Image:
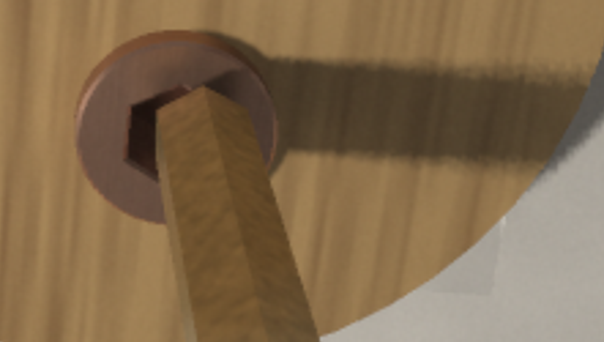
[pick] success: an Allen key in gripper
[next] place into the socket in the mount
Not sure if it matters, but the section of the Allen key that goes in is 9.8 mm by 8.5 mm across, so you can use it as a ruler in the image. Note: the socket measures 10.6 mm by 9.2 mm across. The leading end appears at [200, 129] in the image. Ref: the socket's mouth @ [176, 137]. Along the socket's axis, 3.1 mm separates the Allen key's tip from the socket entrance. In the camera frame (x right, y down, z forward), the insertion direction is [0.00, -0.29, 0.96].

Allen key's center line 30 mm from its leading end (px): [247, 332]
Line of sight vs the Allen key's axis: 29°
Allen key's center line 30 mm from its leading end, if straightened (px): [239, 317]
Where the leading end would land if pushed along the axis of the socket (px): [197, 115]
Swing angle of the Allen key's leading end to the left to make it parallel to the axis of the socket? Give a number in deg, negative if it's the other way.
-1
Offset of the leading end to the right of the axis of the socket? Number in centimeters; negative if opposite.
0.24
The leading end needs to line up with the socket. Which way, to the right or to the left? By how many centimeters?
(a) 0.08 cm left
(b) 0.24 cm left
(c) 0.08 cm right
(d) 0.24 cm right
b
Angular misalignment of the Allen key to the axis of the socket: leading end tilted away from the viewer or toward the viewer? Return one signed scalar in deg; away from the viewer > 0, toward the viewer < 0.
-3
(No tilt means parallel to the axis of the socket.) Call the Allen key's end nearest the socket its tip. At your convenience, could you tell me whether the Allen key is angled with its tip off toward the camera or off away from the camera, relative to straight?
Toward
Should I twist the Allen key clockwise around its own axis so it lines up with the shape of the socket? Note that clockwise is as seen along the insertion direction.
Yes
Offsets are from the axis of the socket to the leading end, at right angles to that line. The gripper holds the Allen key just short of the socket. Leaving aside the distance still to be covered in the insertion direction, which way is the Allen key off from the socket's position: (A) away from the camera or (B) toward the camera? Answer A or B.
B
